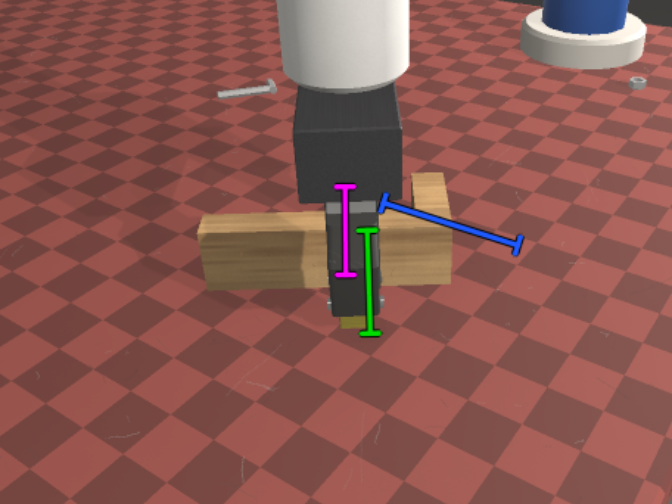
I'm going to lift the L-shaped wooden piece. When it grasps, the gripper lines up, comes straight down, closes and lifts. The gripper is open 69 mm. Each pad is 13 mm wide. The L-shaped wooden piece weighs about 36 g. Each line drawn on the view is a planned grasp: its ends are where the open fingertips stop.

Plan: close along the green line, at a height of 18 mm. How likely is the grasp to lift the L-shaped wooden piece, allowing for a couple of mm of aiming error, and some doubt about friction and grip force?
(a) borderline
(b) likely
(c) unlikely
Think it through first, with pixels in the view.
Open fingertips: [367, 230] and [370, 333]
Way in: clear.
The fingers overlap it by 12 mm from their tips.
Width at the pads: 14 mm
Once gripped, the pads press on it head-on.
Weight: about 36 g
Center of mass: [352, 241], 8 mm horizontally from the middle of where it's gripped
The pads can hold that.
Answer: b
